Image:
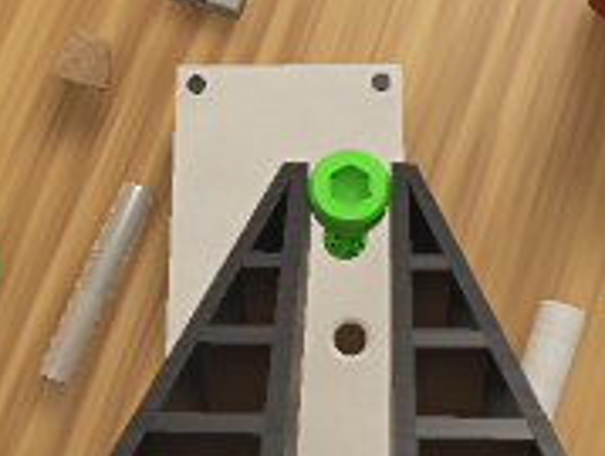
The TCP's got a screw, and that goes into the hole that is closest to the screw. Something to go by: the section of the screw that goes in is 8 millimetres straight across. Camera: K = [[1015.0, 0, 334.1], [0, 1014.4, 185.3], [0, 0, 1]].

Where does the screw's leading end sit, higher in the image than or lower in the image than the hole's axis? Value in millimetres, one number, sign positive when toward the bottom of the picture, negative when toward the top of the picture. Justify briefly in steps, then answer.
Tip at (345, 239), hole at (350, 338)
Gap along the axis ≈ 81.9 mm
Pushed straight in, it lands at (351, 308)
Its miss has a component of 30.6 px toward the top of the picture
Scale that way ≈ 3.93 px/mm
Offset = 30.6 / 3.93 = 7.8 mm
Answer: -7.8

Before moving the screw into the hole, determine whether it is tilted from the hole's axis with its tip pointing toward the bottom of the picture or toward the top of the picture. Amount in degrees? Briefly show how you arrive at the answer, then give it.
Tip at (345, 239)
30 mm back along its center line: (349, 185)
If it were straight, that would be at (341, 196)
The difference has a component of 10.6 px toward the top of the picture
At about 6.47 px/mm, that's 10.6 / 6.47 = 1.6 mm
Its top leans asin(1.6 / 30) = 3° that way, so its tip points toward the bottom of the picture
Answer: Down, 3 degrees
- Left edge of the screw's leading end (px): (323, 239)
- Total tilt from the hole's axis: 4 degrees
